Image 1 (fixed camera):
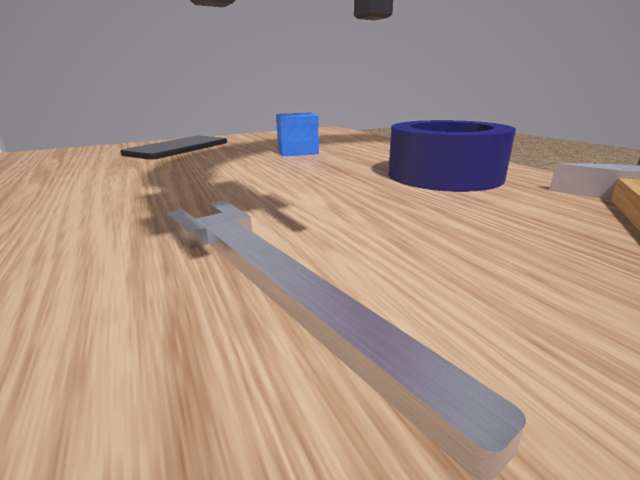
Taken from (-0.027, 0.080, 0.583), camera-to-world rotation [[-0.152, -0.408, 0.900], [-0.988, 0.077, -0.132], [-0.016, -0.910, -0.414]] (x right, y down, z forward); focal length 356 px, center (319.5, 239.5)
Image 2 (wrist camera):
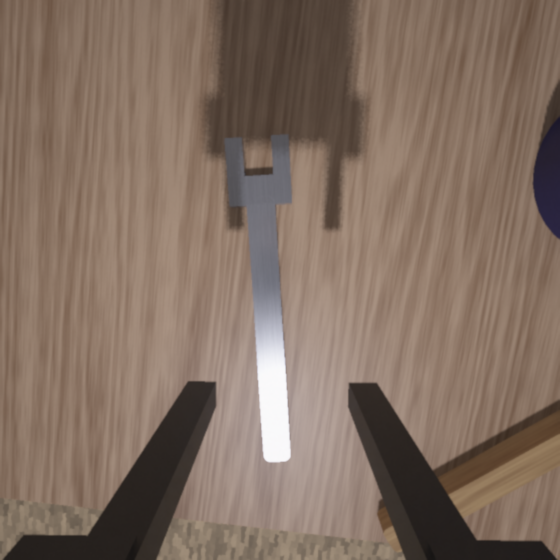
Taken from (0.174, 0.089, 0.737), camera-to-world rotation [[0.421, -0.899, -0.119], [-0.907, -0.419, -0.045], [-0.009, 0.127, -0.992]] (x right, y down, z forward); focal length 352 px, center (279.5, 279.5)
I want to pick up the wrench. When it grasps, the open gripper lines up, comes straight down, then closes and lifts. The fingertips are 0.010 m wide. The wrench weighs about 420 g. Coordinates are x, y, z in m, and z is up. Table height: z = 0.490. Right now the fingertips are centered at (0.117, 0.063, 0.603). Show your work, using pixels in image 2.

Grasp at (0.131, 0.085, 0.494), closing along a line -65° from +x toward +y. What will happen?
Open fingertips: (225, 293) and (300, 294)
Their height above the table: 0.004 m
Way in: clear.
The fingers overlap it by 0.007 m from their tips.
Width at the pads: 0.018 m
Once gripped, the pads press on it head-on.
Weight: about 420 g
Center of mass: (266, 291), 0.002 m horizontally from the middle of where it's gripped
The pads can hold that.
Answer: It's held firmly, and lifts cleanly.
